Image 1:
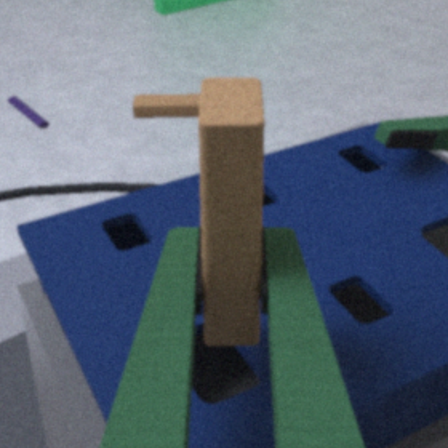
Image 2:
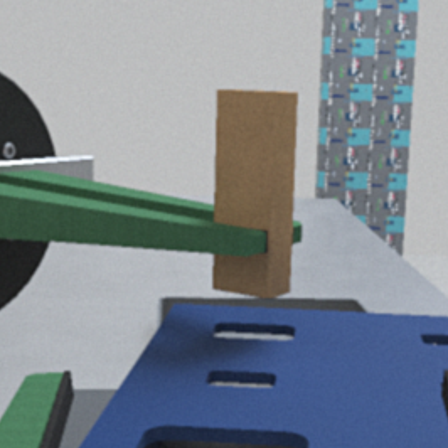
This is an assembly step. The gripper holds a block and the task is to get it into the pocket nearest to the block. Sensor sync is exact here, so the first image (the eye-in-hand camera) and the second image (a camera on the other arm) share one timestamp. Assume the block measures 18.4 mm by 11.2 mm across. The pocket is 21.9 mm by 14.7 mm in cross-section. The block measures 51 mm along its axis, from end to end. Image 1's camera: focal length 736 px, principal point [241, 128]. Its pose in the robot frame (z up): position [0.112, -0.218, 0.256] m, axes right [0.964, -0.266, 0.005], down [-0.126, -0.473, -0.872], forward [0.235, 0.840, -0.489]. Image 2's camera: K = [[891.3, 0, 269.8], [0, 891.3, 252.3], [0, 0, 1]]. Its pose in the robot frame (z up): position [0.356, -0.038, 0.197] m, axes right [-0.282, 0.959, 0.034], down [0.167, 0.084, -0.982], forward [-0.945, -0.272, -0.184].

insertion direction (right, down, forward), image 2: [-0.03, 0.98, 0.18]
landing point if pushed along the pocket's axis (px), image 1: [231, 354]
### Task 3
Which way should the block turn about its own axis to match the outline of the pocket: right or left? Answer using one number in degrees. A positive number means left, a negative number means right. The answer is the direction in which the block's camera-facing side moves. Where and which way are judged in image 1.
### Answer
-28
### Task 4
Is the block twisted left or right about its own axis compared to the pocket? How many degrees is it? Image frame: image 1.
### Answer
28 deg left
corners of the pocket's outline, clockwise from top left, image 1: [161, 338], [220, 316], [268, 381], [205, 408]
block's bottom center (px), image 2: [251, 290]
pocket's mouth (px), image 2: [253, 330]
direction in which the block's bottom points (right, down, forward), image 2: [-0.03, 0.98, 0.18]
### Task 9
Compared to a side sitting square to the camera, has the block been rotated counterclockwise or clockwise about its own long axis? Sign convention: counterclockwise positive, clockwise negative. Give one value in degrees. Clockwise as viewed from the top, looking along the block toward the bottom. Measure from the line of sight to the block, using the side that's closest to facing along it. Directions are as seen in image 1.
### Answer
0
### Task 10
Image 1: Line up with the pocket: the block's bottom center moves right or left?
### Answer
left
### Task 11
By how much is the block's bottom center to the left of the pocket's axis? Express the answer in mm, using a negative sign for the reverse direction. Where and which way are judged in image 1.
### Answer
-4.1
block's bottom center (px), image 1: [231, 314]
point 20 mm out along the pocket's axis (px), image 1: [211, 288]
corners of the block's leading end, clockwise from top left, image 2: [209, 289], [233, 282], [292, 291], [270, 299]
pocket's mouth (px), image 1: [213, 359]
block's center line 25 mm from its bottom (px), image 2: [254, 194]
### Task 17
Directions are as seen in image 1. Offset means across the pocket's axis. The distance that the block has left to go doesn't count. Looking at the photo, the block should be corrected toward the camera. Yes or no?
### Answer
Yes
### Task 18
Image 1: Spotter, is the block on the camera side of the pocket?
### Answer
No
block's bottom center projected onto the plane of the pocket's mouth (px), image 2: [249, 334]
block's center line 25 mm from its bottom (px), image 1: [231, 218]
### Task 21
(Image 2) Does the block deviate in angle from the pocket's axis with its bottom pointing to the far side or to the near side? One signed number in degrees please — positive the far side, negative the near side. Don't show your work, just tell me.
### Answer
0
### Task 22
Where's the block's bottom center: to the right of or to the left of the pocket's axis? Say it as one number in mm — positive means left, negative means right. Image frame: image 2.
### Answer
+1.1
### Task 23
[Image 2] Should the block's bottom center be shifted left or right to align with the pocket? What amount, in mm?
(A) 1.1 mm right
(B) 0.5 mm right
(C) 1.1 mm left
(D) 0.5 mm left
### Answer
A
